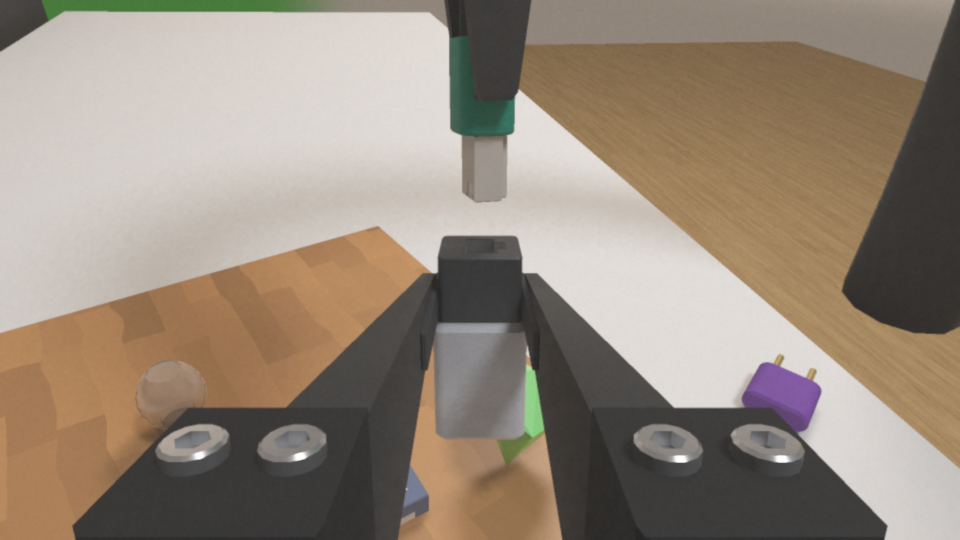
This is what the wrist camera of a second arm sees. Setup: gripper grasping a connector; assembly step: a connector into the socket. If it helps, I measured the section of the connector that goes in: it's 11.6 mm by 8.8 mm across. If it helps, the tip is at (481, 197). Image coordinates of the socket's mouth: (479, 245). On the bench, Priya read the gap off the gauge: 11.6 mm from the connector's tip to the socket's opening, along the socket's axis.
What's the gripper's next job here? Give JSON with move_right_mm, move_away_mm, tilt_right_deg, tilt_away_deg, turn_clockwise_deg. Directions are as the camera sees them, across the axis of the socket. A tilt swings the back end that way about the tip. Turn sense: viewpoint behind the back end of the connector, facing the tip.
{"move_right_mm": -0.4, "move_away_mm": -1.5, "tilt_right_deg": 0, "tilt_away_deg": 1, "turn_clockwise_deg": 16}
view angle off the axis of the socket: 74°
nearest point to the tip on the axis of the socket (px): (479, 198)
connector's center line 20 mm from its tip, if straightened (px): (481, 110)
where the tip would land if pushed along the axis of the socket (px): (481, 244)
